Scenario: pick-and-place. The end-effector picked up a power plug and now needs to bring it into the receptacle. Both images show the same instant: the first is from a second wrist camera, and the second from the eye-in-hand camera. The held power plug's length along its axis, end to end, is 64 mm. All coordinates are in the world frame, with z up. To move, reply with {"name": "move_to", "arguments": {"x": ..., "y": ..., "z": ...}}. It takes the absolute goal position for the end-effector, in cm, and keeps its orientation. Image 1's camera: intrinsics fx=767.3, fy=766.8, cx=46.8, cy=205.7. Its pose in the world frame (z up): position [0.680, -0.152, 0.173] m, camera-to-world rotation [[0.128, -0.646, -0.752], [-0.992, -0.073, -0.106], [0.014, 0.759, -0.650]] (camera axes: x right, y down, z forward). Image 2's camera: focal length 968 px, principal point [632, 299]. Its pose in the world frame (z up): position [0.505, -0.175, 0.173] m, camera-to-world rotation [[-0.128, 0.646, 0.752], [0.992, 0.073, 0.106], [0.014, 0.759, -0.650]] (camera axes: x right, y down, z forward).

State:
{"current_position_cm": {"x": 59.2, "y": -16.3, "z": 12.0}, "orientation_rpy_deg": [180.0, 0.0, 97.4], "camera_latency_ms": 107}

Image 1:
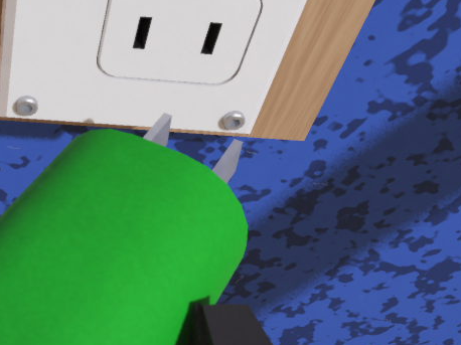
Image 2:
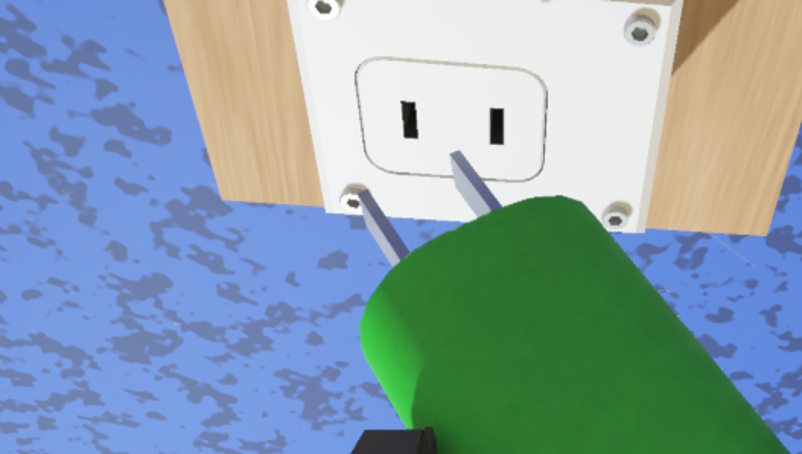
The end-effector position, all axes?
{"x": 59.2, "y": -16.3, "z": 12.0}
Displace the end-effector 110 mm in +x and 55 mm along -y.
{"name": "move_to", "arguments": {"x": 70.2, "y": -21.8, "z": 12.0}}
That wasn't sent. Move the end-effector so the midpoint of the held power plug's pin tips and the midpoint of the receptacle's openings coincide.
{"name": "move_to", "arguments": {"x": 59.8, "y": -16.0, "z": 10.0}}
